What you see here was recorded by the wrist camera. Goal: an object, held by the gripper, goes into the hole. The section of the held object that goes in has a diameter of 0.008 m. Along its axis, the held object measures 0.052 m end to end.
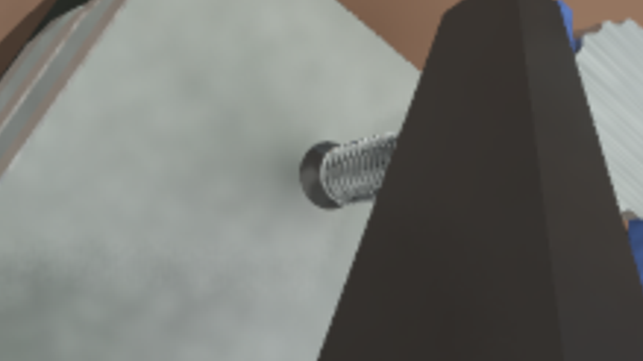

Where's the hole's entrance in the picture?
(329, 175)
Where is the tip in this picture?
(345, 174)
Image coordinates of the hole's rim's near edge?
(300, 181)
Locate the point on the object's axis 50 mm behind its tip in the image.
(622, 120)
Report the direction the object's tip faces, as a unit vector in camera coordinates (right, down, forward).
[-0.64, 0.16, 0.75]
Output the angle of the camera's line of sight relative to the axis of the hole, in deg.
32°
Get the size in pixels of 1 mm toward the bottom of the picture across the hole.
7.7
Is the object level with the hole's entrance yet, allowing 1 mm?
no
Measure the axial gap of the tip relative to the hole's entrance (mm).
4.2 mm
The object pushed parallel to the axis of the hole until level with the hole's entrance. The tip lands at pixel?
(328, 177)
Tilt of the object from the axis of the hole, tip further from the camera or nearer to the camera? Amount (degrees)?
0°
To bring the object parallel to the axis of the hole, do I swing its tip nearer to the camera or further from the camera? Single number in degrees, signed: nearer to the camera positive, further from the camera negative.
0
